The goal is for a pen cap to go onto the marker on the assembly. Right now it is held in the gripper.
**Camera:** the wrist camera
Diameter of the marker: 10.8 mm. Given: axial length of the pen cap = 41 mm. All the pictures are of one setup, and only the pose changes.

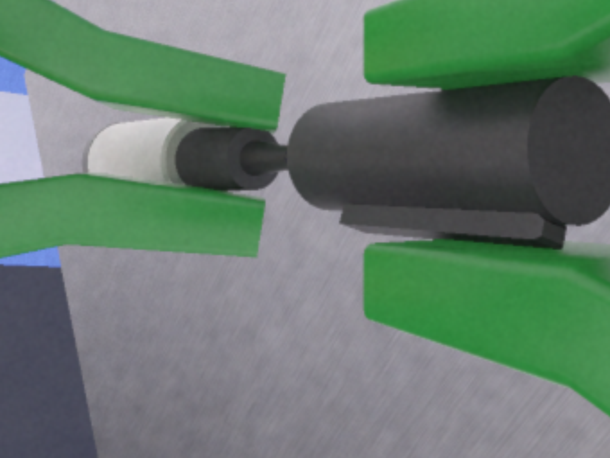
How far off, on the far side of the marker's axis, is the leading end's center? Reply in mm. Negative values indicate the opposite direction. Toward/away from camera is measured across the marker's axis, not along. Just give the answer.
0

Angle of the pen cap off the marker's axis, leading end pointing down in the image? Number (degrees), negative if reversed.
0.0

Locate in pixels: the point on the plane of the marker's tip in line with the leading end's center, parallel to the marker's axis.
(294, 157)

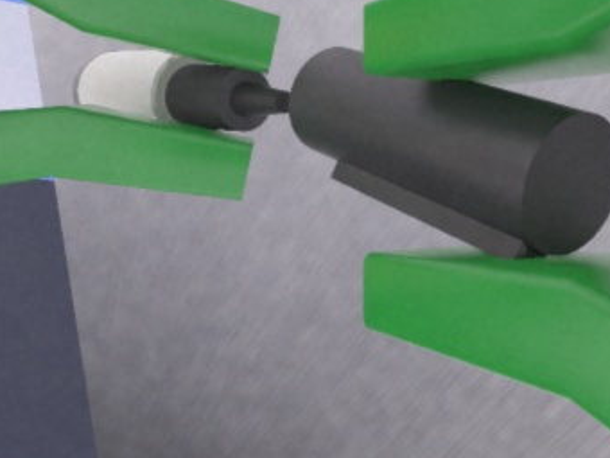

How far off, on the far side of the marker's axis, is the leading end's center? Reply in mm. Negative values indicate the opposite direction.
2

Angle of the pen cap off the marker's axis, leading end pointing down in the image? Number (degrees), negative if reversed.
-9.6

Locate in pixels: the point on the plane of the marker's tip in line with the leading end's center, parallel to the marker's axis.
(298, 97)

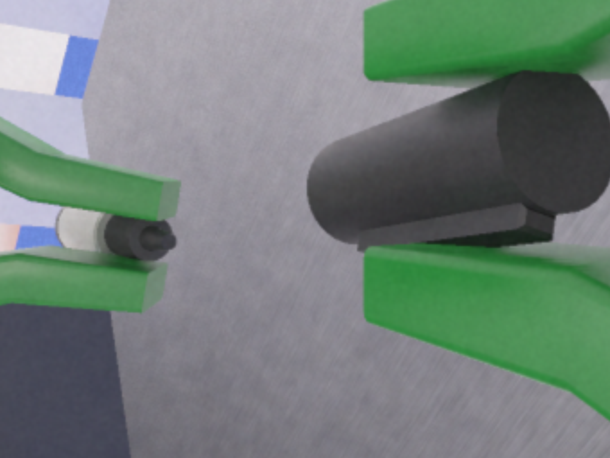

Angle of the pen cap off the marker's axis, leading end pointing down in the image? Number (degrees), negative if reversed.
7.7

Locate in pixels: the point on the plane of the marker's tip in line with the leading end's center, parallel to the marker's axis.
(177, 184)

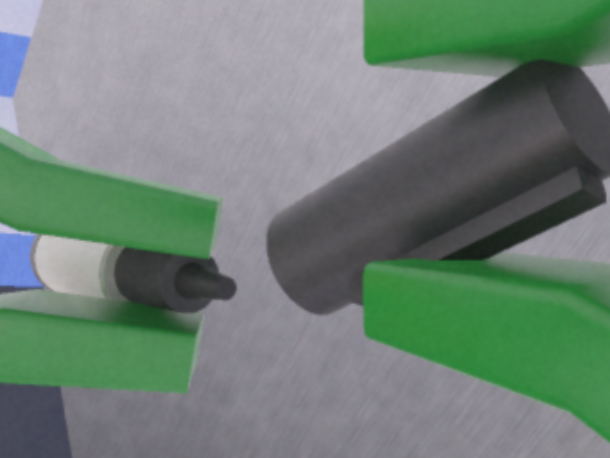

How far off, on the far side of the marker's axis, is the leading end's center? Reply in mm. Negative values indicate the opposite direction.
2

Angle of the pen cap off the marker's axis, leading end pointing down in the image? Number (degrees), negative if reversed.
28.1

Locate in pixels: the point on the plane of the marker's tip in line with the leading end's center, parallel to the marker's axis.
(248, 252)

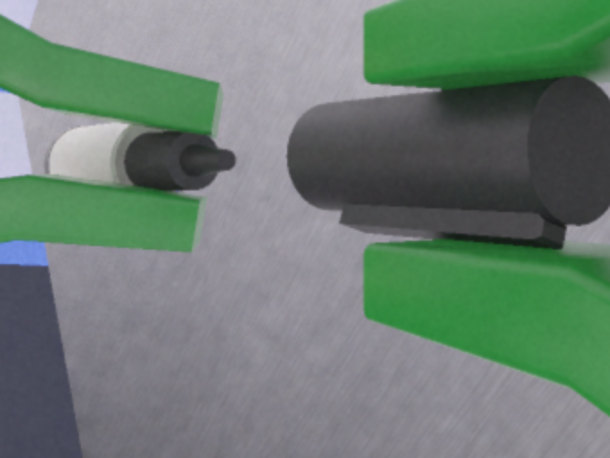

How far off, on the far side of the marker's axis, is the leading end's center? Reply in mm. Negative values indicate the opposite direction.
3

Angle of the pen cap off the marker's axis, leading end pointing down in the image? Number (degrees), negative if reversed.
0.0

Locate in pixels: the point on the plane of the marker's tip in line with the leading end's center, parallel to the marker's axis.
(242, 158)
